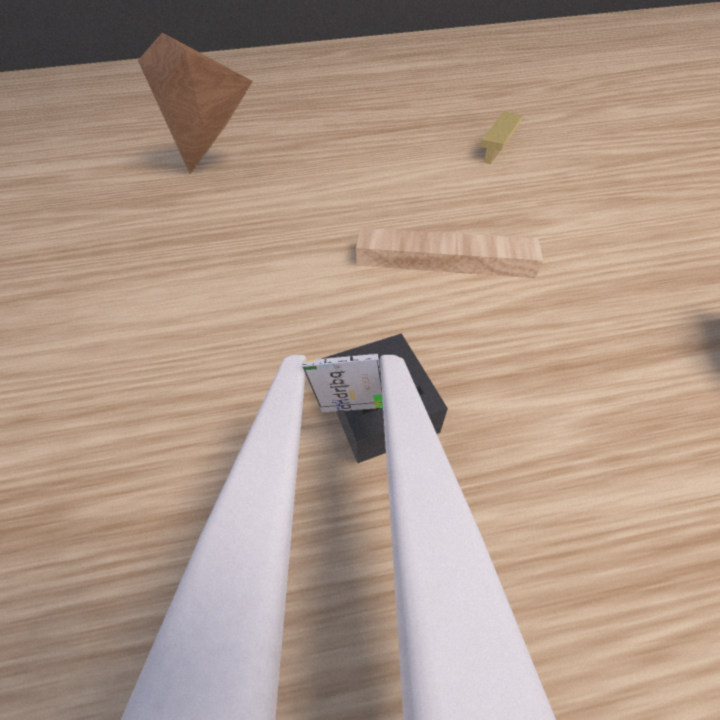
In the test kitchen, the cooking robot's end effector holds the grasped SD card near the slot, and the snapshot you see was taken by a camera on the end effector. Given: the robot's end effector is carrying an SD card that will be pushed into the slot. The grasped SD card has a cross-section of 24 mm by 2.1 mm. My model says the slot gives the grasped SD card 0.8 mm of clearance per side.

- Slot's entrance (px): (391, 399)
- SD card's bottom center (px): (353, 407)
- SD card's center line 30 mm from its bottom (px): (340, 363)
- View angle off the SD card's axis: 29 degrees
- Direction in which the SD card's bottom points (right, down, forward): [0.15, 0.57, 0.81]
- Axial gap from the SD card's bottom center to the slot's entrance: 5.7 mm
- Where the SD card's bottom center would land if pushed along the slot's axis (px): (353, 415)

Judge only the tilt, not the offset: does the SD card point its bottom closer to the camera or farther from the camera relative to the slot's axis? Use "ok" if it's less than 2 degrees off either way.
Farther

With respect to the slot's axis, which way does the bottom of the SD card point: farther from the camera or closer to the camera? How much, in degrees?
Farther, 3 degrees

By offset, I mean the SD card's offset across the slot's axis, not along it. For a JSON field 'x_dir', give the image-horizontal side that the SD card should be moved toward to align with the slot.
right

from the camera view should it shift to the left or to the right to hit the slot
to the right

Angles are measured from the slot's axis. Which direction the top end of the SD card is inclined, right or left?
It is inclined to the left.

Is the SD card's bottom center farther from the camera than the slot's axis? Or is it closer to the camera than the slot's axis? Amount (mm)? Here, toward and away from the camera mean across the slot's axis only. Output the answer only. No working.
Closer, 7.9 mm

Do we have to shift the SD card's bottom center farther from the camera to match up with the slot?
Yes

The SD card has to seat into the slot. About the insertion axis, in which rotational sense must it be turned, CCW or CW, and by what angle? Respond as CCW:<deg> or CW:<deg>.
CCW:20

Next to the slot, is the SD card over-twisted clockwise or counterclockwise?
clockwise
